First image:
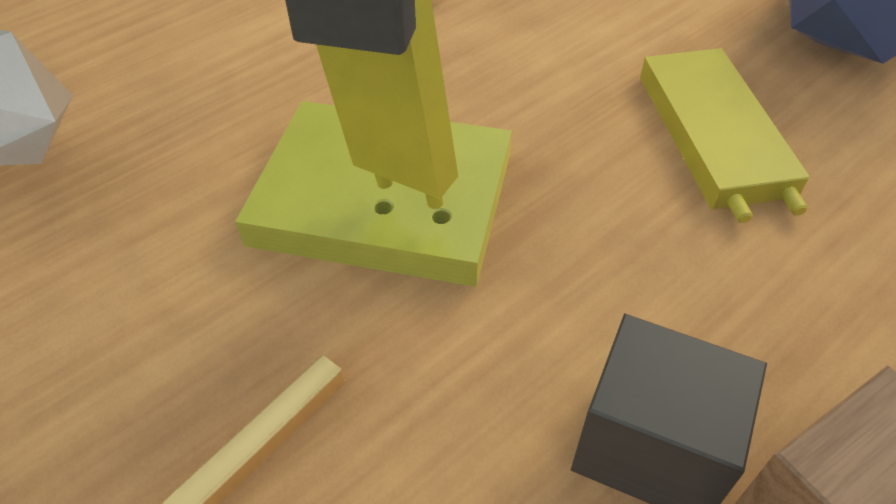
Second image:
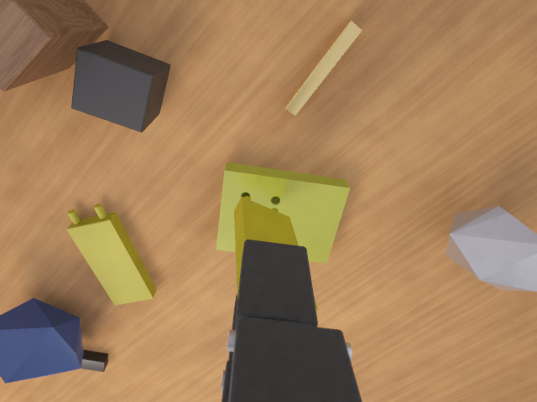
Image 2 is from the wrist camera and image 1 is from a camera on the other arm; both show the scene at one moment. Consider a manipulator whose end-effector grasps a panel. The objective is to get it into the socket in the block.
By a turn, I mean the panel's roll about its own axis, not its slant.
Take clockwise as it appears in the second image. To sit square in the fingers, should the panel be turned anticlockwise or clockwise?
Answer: Anticlockwise

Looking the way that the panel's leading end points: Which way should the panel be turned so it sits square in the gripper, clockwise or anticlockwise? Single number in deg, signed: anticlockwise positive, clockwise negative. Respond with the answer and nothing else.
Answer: 19.7

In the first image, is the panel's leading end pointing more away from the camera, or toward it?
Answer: Away

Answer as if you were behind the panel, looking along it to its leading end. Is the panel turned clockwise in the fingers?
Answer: Yes
